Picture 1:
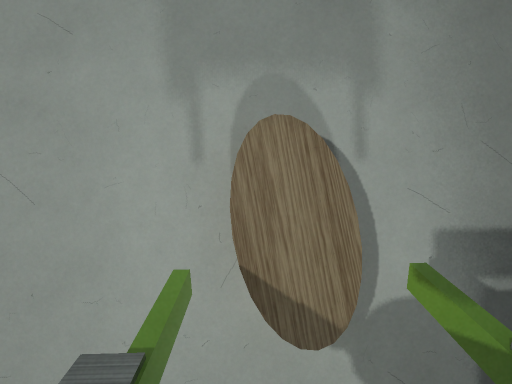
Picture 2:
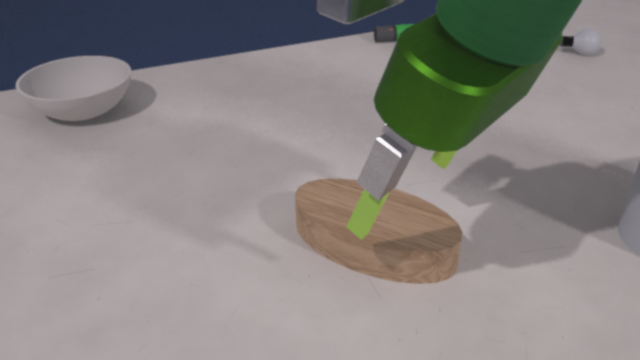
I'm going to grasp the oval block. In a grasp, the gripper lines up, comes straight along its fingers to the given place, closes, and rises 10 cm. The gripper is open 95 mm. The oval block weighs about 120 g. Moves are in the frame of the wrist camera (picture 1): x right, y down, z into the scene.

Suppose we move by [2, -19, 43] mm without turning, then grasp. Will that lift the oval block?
Yes

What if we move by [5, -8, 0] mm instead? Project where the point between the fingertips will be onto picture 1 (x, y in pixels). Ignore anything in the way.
[310, 257]

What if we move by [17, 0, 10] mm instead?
[331, 270]

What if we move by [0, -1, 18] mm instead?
[293, 263]

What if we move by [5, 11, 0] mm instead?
[309, 301]

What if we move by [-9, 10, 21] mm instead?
[274, 283]

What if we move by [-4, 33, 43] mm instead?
[280, 308]

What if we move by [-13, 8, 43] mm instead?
[265, 267]

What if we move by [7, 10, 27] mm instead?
[304, 279]
